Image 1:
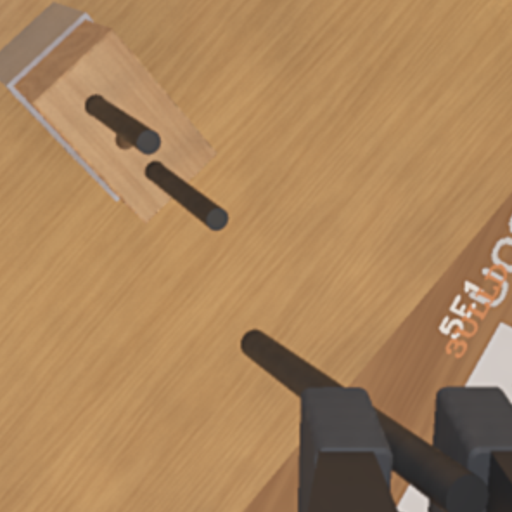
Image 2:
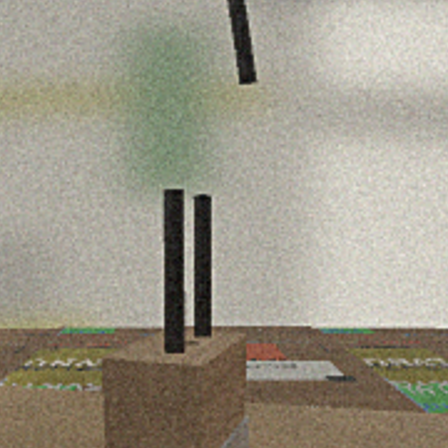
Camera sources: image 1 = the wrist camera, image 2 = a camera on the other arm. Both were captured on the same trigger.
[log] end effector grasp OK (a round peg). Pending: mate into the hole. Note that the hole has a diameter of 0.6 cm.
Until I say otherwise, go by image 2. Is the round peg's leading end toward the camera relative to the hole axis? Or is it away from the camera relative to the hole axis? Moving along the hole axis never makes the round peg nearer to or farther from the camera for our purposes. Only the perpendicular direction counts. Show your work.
Image 2: tip at (248, 83), hole at (189, 343)
Image 1: tip at (253, 343), hole at (125, 139)
Let g be the gap along the axis, d the offset away from image 2's camera, and s the offset to the right in image 2
s ≈ 18.2 mm
In image 2 it looks 81.0 mm out along the axis: 0.98 g + 0.19 d - 0.01 s = 81.0
In image 1 it looks 42.9 mm out along the axis: 0.37 g + 0.93 d + 0.08 s = 42.9
Solving: g = 80.4 mm, d = 12.6 mm
=> Away
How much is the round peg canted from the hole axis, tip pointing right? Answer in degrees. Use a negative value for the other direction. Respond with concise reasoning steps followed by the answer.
Tip at (248, 83)
20 mm back along its center line: (239, 22)
If it were straight, that would be at (246, 25)
The difference has a component of 7.7 px left
At about 3.2 px/mm, that's 7.7 / 3.2 = 2.4 mm
Its tail end leans asin(2.4 / 20) = 7° that way, so its tip points right
=> 7
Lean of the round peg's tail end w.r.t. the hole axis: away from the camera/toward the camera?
Toward
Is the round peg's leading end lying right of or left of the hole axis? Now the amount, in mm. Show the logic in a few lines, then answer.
Tip at (248, 83), hole at (189, 343)
Gap along the axis ≈ 80.1 mm
Pushed straight in, it lands at (249, 336)
Its miss has a component of 59.3 px right
Scale that way ≈ 3.26 px/mm
Offset = 59.3 / 3.26 = 18.2 mm
=> Right, 18.2 mm
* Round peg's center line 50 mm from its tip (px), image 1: (385, 439)
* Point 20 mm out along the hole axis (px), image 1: (149, 156)
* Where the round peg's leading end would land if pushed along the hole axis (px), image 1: (128, 217)
